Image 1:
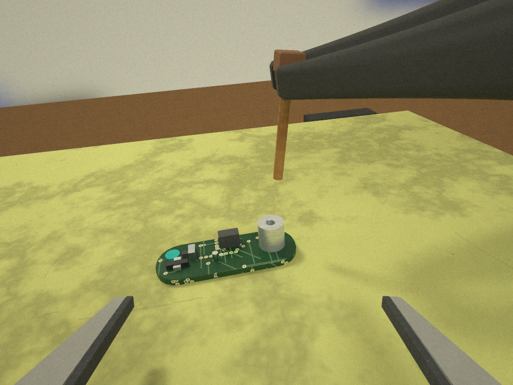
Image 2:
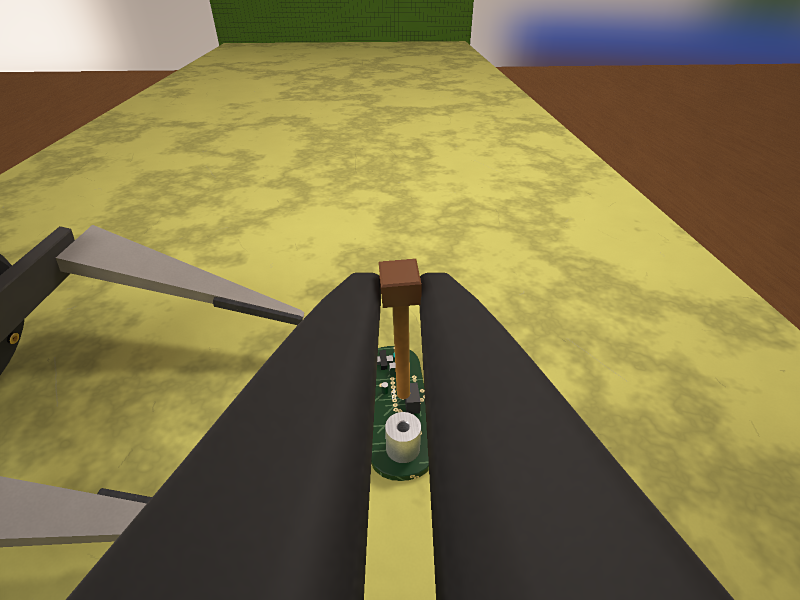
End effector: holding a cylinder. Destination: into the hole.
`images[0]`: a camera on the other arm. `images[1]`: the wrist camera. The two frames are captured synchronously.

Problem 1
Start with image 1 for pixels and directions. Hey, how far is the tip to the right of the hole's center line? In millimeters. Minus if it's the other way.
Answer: 4.7
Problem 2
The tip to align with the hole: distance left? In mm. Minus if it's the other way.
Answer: 4.7
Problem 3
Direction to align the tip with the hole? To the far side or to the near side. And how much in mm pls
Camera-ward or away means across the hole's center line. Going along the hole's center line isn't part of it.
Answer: 0.5 mm to the near side
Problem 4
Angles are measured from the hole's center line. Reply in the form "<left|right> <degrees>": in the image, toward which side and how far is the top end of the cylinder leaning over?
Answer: right 7
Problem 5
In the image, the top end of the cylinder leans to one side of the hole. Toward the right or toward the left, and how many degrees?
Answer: Toward the right, 7°
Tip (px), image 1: (277, 178)
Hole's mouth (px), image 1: (270, 222)
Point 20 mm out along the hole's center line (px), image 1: (268, 186)
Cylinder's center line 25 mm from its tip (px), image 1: (282, 125)
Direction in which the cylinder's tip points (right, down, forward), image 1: [-0.05, 0.87, 0.49]
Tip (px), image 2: (403, 393)
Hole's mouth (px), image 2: (403, 426)
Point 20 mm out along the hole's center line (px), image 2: (403, 390)
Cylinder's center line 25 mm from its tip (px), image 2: (401, 345)
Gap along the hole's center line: 24.1 mm
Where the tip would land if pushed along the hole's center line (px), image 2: (403, 437)
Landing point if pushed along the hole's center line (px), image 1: (279, 221)
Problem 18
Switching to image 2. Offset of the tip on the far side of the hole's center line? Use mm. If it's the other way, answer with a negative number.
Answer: -4.7
